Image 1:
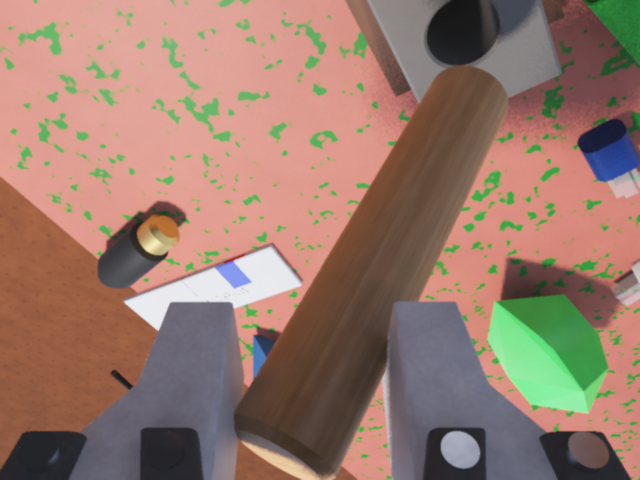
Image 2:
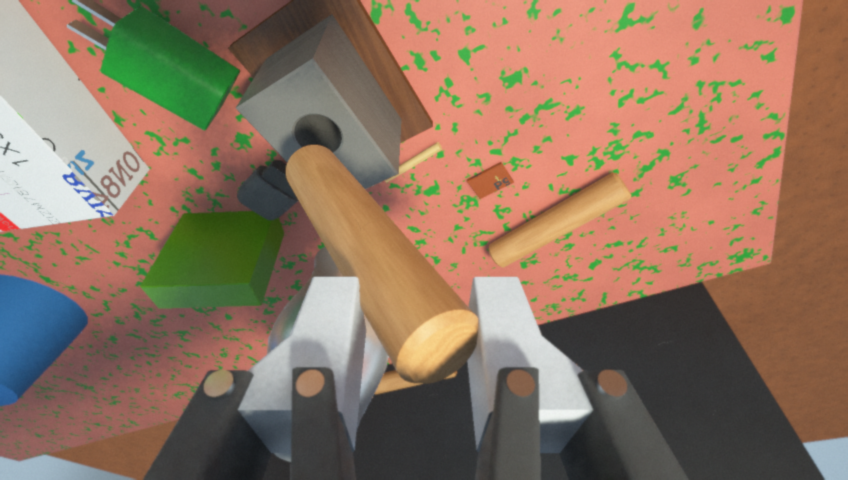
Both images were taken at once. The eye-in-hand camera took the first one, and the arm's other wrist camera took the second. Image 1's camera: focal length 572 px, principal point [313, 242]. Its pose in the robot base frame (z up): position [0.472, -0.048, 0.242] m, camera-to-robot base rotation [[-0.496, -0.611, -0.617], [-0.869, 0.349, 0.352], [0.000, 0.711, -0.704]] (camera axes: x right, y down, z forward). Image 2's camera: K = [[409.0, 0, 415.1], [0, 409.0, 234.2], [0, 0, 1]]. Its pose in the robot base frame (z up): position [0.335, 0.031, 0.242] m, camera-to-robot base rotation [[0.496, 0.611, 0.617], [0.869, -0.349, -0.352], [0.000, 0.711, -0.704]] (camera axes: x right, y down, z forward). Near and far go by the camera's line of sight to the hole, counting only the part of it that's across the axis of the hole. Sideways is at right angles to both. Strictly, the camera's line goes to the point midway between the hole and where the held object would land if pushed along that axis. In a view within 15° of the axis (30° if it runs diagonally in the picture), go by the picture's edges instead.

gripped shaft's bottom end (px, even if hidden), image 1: [470, 95]
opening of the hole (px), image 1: [463, 33]
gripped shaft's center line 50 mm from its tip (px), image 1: [385, 255]
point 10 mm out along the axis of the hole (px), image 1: [471, 51]
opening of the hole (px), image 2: [317, 136]
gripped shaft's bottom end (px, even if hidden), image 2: [311, 168]
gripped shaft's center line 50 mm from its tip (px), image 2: [363, 241]
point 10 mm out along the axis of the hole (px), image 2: [313, 150]
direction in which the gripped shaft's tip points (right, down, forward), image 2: [-0.46, -0.50, 0.73]
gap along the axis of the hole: 26 mm
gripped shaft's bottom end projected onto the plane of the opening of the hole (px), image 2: [323, 130]
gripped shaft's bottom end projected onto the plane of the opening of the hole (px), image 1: [451, 44]
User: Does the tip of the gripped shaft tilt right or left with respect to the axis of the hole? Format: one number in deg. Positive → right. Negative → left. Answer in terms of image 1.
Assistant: 29
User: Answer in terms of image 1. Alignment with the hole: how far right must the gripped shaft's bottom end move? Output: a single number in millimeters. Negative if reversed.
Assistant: 4
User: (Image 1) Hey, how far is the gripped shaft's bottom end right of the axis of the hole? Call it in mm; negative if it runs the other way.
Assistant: -4
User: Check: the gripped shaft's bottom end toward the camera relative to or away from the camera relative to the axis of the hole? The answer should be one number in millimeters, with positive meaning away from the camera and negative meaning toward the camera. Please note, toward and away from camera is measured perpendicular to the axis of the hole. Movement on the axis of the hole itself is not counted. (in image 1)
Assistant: 1
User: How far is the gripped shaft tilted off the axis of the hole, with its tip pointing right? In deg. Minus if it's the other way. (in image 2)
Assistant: -21
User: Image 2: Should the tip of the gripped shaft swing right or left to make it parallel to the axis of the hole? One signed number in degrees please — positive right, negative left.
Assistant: 21
